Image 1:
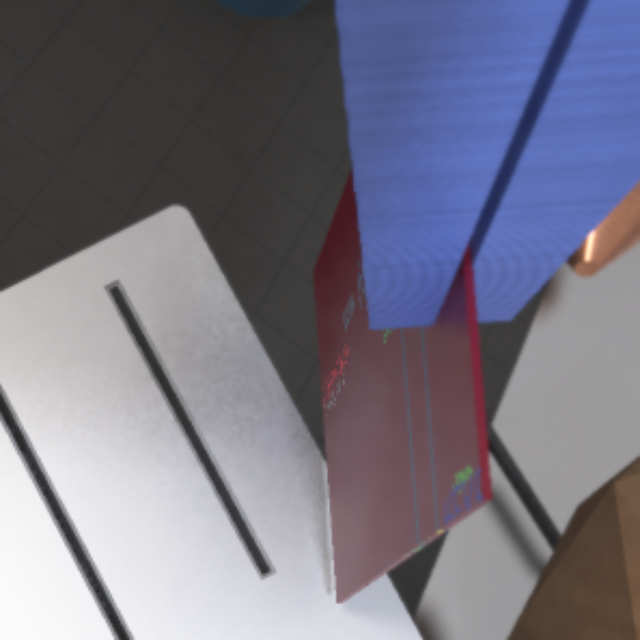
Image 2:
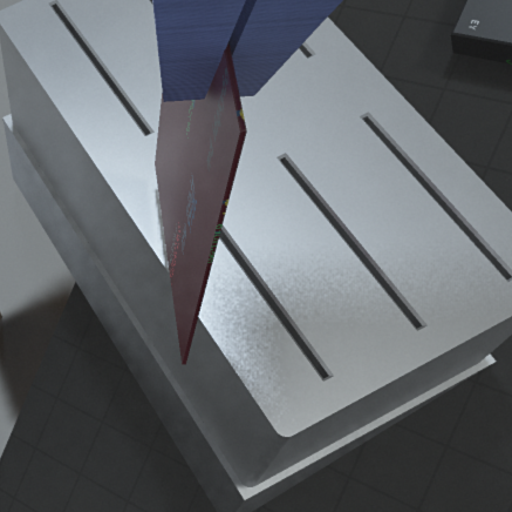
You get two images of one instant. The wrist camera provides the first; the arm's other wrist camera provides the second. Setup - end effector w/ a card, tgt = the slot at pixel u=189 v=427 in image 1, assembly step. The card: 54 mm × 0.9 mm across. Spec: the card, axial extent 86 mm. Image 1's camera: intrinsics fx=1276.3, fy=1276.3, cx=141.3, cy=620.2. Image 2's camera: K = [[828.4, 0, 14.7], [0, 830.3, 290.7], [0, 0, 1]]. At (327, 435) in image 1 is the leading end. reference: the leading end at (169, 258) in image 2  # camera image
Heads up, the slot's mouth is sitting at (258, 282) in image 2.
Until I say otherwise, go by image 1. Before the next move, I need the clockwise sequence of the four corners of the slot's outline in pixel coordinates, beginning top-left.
(110, 292), (119, 287), (269, 566), (260, 571)
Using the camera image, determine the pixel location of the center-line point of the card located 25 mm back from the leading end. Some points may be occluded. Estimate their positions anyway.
(353, 392)
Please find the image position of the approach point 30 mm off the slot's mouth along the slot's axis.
(197, 375)
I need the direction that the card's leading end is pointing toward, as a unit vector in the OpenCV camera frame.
[0.00, 0.10, 1.00]
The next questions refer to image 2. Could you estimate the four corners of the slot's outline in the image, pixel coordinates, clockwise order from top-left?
(196, 202), (201, 200), (328, 372), (322, 375)
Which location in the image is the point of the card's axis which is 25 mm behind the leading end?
(178, 202)
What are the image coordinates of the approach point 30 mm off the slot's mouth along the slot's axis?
(282, 218)
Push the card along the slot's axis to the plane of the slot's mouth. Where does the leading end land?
(166, 273)
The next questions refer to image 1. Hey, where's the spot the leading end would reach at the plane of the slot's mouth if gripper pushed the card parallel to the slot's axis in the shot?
(320, 446)
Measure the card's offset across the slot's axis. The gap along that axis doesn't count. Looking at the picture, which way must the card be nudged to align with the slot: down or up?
Up
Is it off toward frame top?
No
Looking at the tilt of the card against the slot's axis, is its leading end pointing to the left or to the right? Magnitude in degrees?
0 deg
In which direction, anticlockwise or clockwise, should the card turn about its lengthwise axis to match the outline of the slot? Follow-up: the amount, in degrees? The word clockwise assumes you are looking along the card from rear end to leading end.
24 deg anticlockwise
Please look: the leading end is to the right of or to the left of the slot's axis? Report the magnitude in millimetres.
21.7 mm right
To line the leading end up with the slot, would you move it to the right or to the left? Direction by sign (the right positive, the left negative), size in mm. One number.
-21.7
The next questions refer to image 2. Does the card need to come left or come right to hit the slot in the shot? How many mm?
Right, 21.6 mm
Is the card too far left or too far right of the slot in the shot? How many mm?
Left, 21.6 mm
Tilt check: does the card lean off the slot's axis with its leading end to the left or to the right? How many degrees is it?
0 deg
